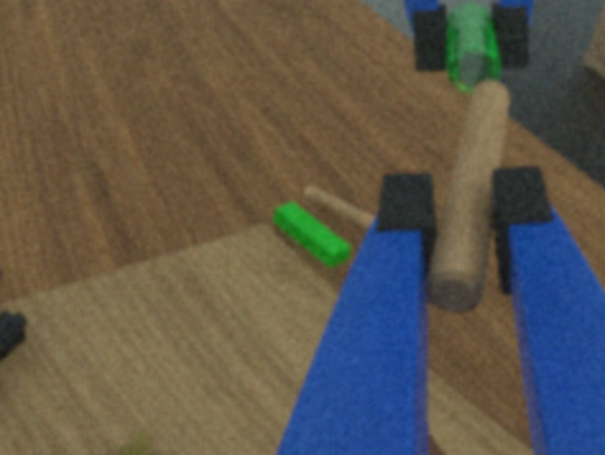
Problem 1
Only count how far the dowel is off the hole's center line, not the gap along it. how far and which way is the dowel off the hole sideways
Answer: 3.5 mm right
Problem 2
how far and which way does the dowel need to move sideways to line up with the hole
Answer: 3.5 mm left
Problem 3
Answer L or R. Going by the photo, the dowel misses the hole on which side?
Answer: R
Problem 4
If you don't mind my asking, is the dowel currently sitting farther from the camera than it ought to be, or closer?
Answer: farther
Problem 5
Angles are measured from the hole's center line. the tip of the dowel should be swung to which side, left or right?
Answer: left
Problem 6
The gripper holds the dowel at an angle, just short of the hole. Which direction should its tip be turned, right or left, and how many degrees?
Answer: Left, 8 degrees
